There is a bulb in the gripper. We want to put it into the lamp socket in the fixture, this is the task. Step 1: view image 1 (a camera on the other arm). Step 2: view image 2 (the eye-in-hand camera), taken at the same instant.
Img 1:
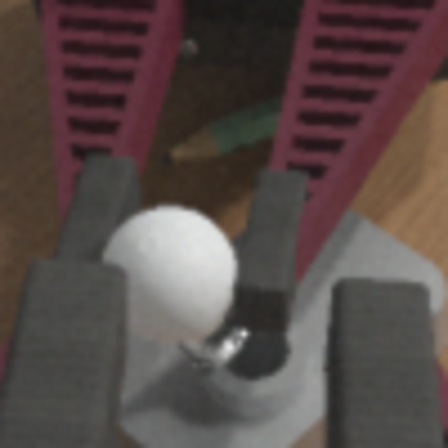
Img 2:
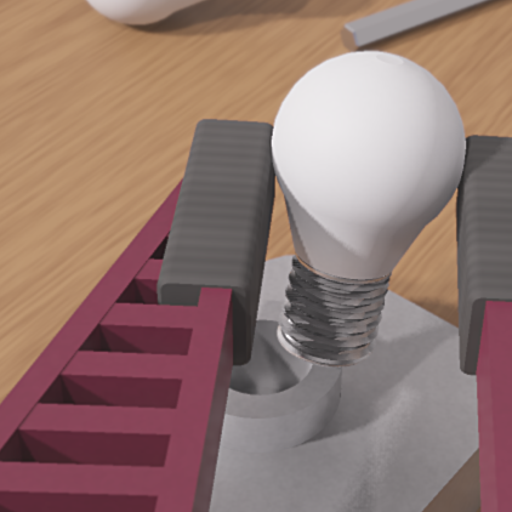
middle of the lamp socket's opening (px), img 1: [255, 351]
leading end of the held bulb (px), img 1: [212, 337]
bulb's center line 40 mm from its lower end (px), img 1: [152, 251]
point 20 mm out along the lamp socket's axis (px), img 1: [247, 290]
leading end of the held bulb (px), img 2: [324, 341]
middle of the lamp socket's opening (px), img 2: [261, 356]
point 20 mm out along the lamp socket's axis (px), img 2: [263, 248]
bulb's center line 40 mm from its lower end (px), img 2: [386, 75]
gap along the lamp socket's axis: 3.5 mm
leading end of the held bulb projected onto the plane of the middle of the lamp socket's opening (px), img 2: [323, 359]
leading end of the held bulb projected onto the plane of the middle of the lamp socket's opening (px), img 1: [214, 348]

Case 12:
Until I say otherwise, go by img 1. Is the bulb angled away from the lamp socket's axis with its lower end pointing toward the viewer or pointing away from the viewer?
away

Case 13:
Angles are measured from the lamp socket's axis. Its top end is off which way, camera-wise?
Toward the camera.

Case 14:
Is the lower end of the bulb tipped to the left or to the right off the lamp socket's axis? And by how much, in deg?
right, 12°

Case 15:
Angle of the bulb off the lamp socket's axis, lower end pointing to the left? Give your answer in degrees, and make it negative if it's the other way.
-12

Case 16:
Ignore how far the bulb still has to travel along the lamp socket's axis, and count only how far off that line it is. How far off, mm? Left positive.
8.3 mm

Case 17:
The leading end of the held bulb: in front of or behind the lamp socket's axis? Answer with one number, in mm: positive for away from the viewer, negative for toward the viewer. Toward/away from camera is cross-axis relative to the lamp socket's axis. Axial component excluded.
2.5

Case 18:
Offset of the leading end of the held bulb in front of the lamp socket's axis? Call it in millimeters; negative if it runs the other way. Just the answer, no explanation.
-2.5

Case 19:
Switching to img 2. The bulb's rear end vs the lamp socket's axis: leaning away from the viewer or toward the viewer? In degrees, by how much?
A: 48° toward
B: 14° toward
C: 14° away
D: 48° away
C

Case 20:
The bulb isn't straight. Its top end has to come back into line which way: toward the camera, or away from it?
toward
